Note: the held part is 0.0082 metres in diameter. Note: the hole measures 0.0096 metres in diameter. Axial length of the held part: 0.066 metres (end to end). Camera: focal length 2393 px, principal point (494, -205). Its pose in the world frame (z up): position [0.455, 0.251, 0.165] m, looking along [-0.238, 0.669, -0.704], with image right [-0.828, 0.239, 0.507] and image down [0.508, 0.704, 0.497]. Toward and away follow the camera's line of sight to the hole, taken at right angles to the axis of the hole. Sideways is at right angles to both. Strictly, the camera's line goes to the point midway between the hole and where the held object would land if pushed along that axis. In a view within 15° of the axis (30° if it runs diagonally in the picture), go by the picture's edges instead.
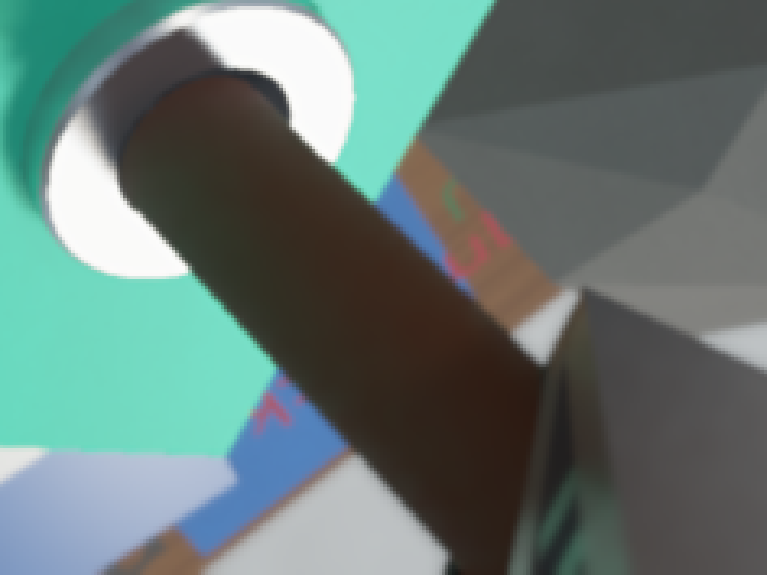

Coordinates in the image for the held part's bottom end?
(195, 150)

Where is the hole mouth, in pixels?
(206, 146)

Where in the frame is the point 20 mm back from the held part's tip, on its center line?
(427, 387)

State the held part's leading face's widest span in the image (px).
171 px

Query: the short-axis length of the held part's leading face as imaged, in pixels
118 px

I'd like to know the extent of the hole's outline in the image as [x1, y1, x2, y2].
[115, 65, 293, 224]

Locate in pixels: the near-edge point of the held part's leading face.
(160, 100)

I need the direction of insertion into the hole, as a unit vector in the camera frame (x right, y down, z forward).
[-0.51, -0.50, 0.70]

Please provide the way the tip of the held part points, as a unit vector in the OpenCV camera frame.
[-0.58, -0.40, 0.71]

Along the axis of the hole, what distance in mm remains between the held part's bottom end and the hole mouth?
0.6 mm

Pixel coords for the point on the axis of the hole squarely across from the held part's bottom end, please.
(211, 154)

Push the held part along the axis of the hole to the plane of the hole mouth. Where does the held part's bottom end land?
(190, 142)

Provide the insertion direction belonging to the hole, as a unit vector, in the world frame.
[0.00, 0.00, -1.00]

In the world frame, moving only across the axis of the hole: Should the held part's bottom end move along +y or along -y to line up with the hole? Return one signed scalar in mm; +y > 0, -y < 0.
0.8

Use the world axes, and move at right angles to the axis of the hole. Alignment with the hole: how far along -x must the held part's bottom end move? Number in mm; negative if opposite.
0.6

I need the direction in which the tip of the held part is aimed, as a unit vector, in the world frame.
[0.11, 0.05, -0.99]

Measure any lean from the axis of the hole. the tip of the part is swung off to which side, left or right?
left

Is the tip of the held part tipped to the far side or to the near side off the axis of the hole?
Far side

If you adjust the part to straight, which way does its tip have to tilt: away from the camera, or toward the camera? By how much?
Toward the camera, 3 degrees

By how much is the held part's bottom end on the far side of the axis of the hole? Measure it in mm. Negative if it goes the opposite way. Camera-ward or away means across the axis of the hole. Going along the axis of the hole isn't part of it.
-0.9

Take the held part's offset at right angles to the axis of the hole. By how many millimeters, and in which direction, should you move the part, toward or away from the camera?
0.9 mm away from the camera

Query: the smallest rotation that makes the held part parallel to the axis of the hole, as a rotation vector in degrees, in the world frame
[-3, 6, 0]

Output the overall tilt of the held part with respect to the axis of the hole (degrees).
7 degrees
